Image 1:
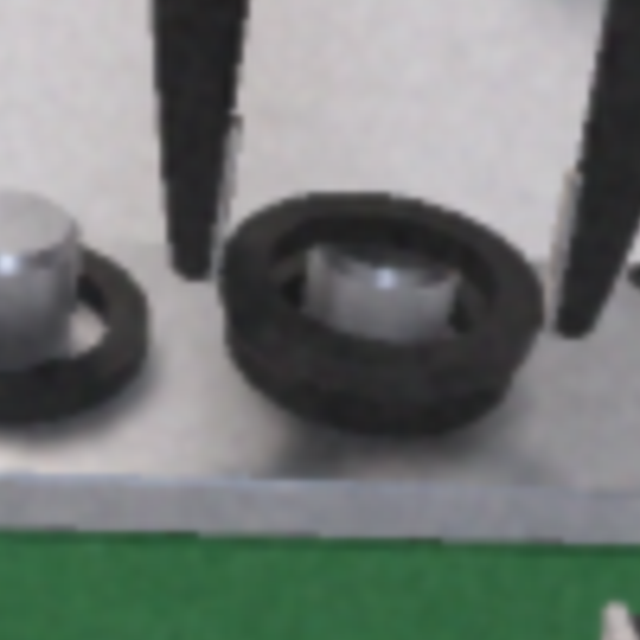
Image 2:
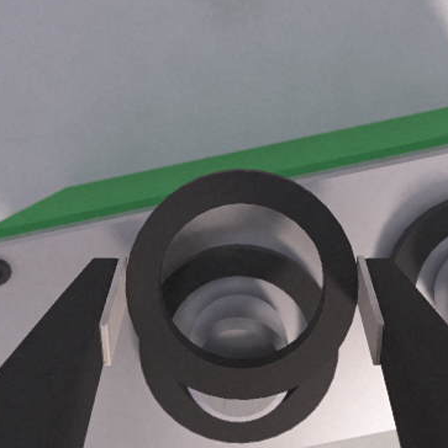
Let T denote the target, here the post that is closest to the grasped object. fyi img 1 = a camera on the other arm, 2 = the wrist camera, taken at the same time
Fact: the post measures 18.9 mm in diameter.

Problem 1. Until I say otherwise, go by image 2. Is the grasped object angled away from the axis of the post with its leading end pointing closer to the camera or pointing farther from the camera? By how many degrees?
0°

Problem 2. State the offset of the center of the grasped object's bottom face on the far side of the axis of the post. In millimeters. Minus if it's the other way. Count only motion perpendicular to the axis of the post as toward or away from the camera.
-17

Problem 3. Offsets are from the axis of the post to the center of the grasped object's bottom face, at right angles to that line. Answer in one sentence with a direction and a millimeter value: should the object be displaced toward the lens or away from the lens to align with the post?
It should be displaced 17 mm away from the lens.

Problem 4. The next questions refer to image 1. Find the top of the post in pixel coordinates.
(388, 237)

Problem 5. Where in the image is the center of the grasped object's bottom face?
(377, 305)

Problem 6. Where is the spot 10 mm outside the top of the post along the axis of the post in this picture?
(401, 169)

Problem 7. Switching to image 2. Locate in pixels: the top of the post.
(238, 373)

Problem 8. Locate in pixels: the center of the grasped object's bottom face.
(241, 280)

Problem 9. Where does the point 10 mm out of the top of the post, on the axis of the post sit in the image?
(237, 398)

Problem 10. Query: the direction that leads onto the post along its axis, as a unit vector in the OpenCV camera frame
[0.00, -0.08, 1.00]

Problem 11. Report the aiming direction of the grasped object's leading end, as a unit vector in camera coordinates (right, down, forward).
[0.00, -0.07, 1.00]

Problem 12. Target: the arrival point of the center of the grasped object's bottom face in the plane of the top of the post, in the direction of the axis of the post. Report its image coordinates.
(241, 279)

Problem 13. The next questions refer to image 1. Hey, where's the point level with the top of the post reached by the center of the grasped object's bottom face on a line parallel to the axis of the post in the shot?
(377, 307)
